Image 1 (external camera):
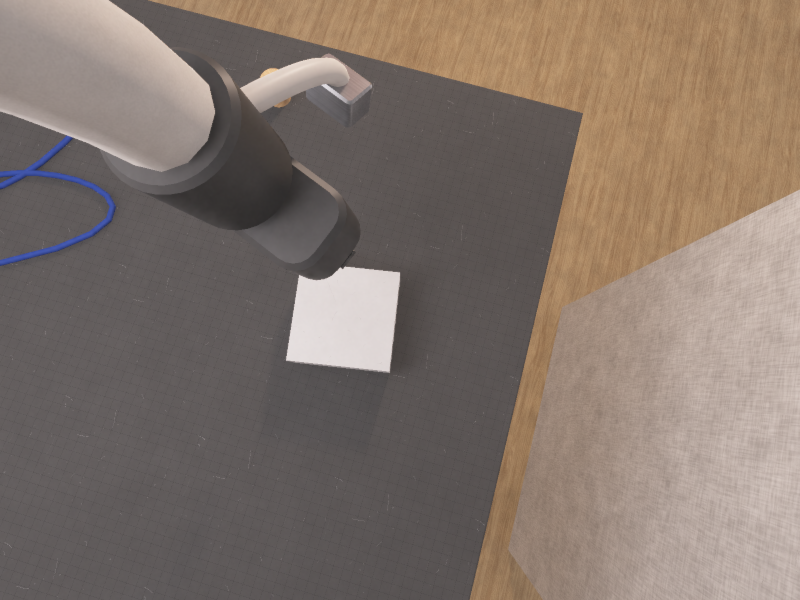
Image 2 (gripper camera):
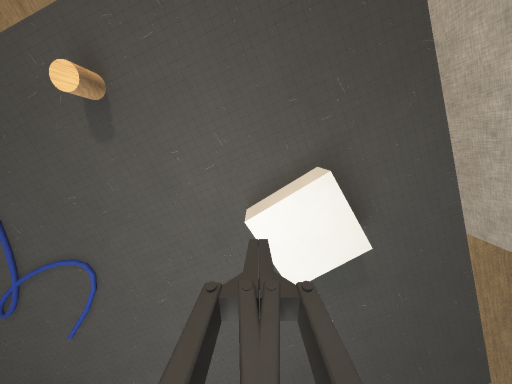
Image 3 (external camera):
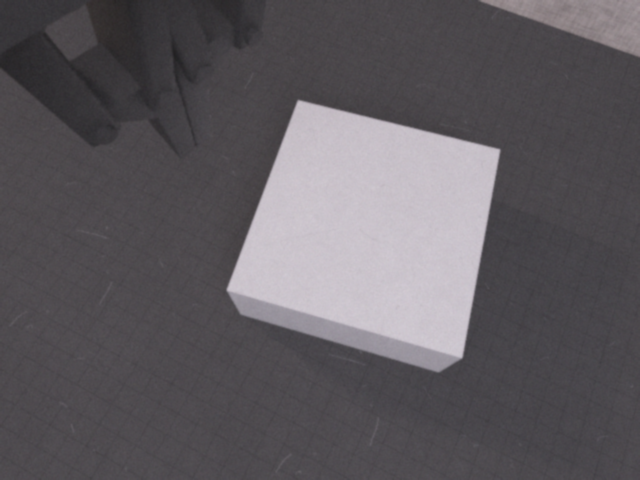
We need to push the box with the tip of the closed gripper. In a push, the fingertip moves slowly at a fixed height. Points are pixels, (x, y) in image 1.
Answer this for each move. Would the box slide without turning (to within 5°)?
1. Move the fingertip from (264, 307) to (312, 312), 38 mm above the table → Yes.
